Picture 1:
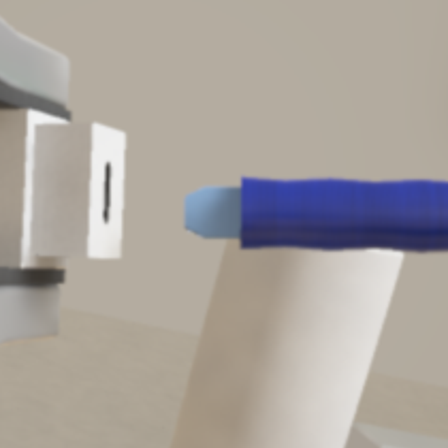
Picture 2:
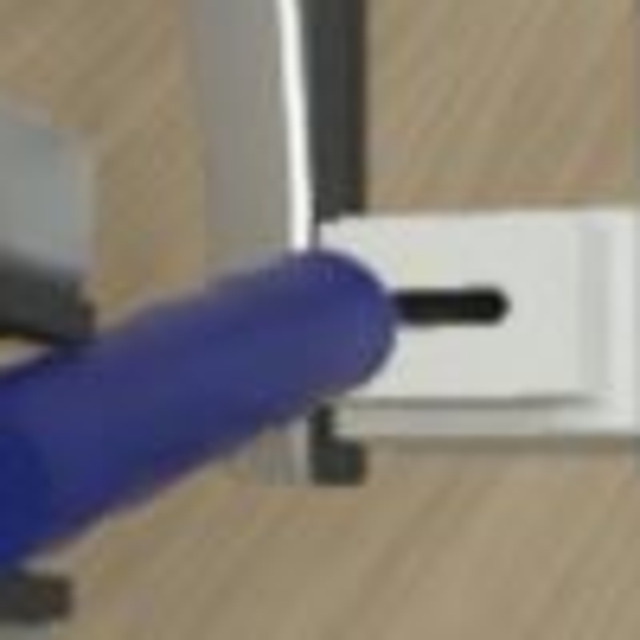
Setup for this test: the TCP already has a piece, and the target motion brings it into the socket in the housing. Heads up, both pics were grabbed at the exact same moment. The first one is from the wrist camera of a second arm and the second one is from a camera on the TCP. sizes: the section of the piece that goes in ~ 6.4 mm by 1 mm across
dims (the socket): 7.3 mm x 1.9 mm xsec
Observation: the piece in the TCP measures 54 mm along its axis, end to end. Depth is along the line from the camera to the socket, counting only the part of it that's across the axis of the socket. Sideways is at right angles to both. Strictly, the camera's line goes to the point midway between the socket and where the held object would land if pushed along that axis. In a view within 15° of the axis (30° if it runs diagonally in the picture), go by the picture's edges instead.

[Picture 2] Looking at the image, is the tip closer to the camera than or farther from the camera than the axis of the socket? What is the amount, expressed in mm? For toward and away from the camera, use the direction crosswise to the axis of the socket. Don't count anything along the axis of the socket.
2 mm farther

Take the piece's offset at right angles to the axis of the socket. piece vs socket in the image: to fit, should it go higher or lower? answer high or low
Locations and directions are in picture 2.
high

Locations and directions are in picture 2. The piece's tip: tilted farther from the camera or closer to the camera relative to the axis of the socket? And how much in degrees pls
7 degrees farther

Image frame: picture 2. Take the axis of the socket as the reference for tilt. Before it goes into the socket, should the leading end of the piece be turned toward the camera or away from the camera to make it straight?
toward

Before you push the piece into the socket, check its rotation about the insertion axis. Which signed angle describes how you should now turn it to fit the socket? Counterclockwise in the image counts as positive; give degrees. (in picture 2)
+13°

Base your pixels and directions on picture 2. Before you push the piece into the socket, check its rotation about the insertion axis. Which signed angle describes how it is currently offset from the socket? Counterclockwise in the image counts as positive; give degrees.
-13°

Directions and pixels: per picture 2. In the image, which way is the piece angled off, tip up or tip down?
Tip up

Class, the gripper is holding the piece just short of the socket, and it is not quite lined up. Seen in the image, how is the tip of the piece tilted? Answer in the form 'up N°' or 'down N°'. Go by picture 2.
up 14°

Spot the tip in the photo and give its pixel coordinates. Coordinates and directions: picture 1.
(184, 212)

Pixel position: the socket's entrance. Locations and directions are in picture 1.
(107, 192)

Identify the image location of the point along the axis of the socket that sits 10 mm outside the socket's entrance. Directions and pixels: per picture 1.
(185, 193)

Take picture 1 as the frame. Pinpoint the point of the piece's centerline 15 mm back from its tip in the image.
(311, 214)

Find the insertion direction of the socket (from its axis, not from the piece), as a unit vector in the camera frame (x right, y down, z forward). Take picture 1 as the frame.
[-0.94, -0.01, 0.34]

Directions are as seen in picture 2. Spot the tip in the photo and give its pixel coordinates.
(357, 304)

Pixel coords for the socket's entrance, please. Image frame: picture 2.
(445, 307)

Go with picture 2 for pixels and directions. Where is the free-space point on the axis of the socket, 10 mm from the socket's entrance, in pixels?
(392, 284)

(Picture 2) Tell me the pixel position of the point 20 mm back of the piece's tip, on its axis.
(236, 360)

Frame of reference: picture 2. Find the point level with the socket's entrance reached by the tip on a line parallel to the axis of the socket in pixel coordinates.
(410, 325)

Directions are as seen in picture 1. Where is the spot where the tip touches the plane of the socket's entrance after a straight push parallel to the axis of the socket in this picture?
(109, 210)
